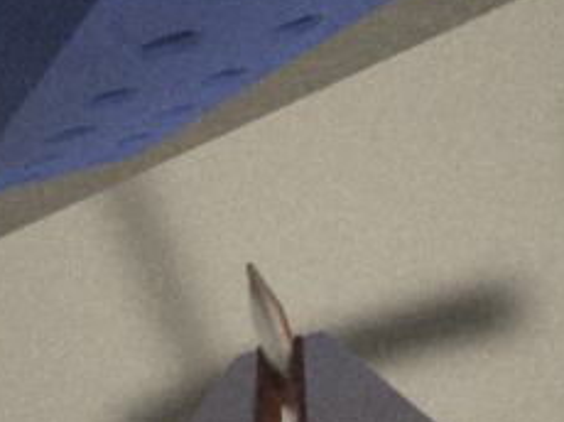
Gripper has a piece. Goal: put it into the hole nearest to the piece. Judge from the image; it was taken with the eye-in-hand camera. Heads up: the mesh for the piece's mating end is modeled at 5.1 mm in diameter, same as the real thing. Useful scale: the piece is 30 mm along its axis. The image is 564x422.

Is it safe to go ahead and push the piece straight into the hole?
Yes. It's lined up and straight, so guide it straight in.

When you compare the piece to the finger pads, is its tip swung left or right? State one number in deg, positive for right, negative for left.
1
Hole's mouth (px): [169, 46]
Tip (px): [248, 262]
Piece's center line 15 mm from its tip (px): [282, 356]
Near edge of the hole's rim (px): [166, 38]
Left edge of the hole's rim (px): [141, 54]
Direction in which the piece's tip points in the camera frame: [-0.31, -0.92, -0.25]
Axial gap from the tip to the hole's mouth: 30 mm
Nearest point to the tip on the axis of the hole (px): [248, 262]
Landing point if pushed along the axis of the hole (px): [169, 45]
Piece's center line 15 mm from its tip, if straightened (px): [283, 356]
